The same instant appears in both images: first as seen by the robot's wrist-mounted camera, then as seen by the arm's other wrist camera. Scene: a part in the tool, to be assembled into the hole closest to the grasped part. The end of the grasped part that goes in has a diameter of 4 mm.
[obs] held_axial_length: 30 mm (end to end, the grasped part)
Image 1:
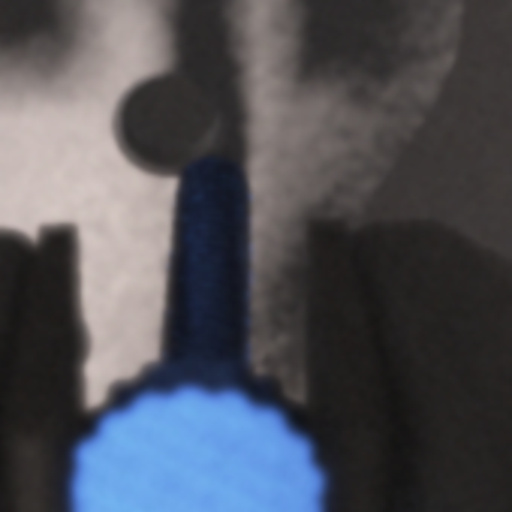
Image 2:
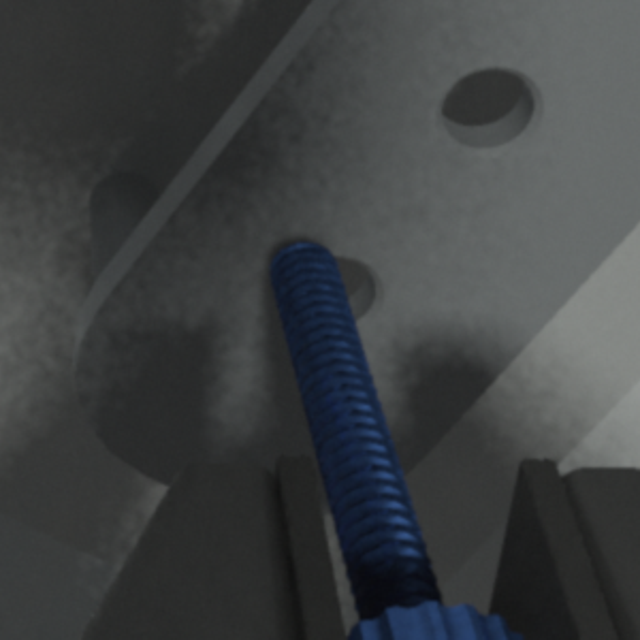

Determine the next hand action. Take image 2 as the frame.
Tilt the part's tail end 2° closer to the camera, pivoting on its leading end. Shift the part 1.3 mm right and 3.6 mm farther from the camera. Then push it straight in.
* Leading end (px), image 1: [213, 188]
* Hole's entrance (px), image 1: [169, 125]
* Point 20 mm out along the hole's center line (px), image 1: [167, 307]
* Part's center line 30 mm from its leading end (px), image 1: [196, 499]
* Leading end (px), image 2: [302, 267]
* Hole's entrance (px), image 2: [333, 298]
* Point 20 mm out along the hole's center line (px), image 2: [401, 563]
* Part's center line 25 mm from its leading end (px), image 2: [407, 633]
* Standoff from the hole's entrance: 1.2 mm
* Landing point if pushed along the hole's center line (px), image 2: [299, 253]
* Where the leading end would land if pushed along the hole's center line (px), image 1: [213, 178]
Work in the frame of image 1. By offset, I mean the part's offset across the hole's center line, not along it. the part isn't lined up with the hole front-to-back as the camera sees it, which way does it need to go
forward, toward the camera
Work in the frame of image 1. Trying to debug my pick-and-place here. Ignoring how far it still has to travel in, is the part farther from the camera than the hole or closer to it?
Farther
